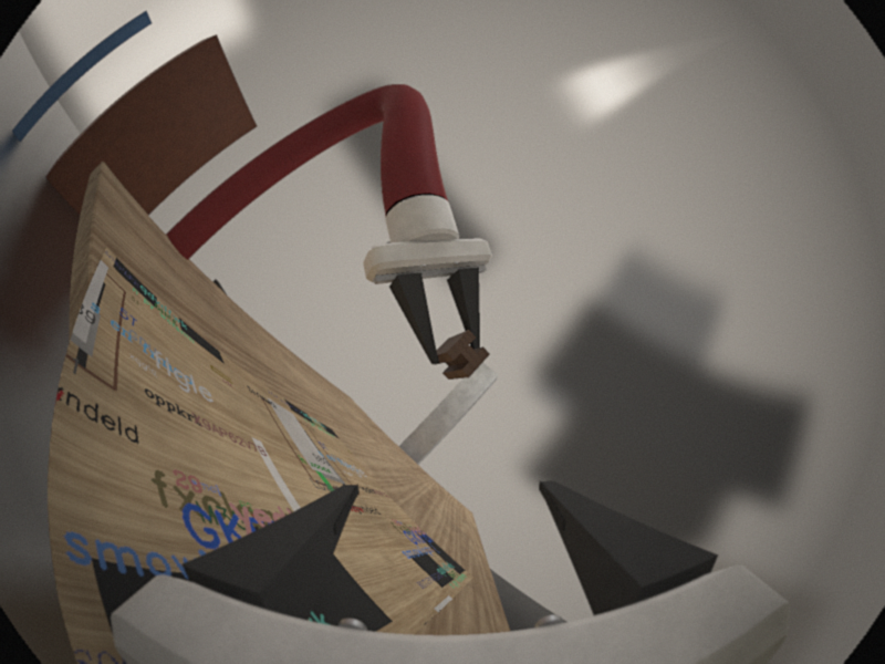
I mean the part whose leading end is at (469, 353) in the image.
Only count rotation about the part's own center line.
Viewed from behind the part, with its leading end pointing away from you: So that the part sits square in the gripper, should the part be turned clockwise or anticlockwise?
anticlockwise
